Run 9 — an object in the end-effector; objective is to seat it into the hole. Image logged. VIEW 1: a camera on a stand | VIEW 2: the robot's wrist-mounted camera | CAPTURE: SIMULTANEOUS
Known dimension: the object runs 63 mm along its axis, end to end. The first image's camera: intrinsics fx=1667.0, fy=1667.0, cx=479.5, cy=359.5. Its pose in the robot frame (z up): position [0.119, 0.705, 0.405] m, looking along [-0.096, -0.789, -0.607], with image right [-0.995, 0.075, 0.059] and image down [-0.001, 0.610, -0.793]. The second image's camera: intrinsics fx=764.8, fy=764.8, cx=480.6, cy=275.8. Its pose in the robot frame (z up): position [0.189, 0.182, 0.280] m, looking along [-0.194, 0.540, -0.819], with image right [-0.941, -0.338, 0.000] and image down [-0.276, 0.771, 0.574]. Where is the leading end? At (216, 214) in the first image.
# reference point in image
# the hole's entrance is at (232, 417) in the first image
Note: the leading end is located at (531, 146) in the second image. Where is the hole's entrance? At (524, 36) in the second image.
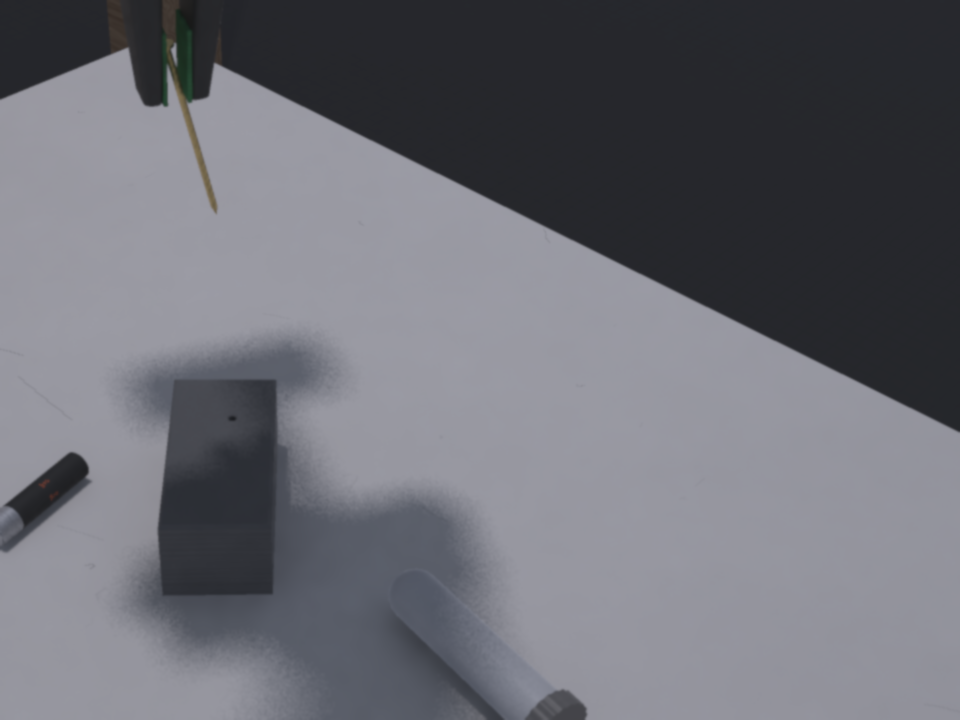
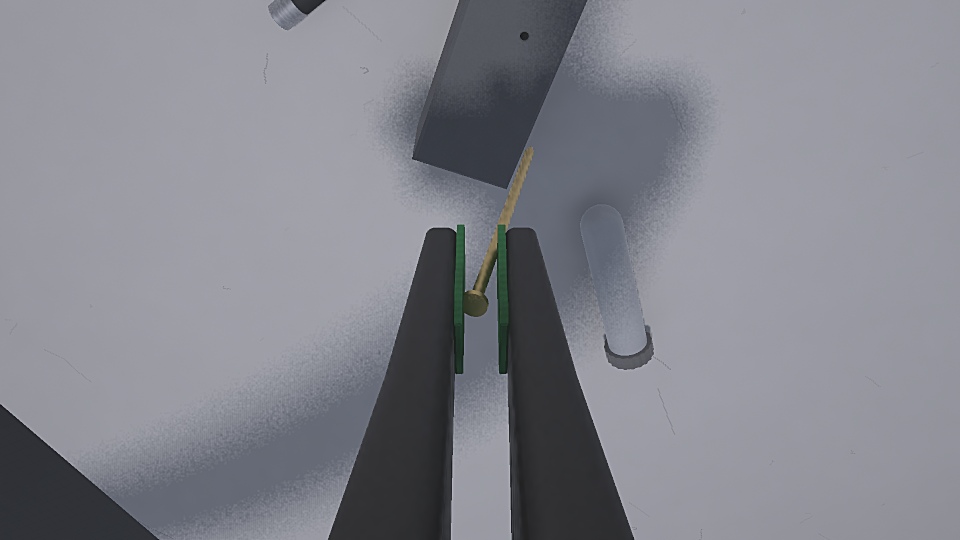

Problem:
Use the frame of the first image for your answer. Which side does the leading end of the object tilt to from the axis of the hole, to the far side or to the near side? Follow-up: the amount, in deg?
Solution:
3° to the far side

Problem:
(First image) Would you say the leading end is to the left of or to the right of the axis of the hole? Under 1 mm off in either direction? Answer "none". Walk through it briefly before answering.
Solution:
Leading end at (216, 214), hole at (232, 417)
Gap along the axis ≈ 84.0 mm
Pushed straight in, it lands at (225, 417)
Its miss has a component of 7.0 px left
Scale that way ≈ 2.9 px/mm
Offset = 7.0 / 2.9 = 2.4 mm
Answer: Left

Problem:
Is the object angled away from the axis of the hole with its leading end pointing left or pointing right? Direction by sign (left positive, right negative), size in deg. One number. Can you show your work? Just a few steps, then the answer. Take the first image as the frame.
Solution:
Leading end at (216, 214)
50 mm back along its center line: (176, 81)
If it were straight, that would be at (210, 73)
The difference has a component of 34.0 px left
At about 3.39 px/mm, that's 34.0 / 3.39 = 10.0 mm
Its rear end leans asin(10.0 / 50) = 12° that way, so its leading end points right
Answer: -12
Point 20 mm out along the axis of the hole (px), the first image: (230, 372)
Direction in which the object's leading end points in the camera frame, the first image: [0.13, 0.73, 0.67]
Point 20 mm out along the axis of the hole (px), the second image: (527, 57)
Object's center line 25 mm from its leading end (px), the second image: (512, 197)
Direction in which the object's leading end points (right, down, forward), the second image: [0.21, -0.56, 0.80]
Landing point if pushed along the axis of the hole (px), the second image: (517, 34)
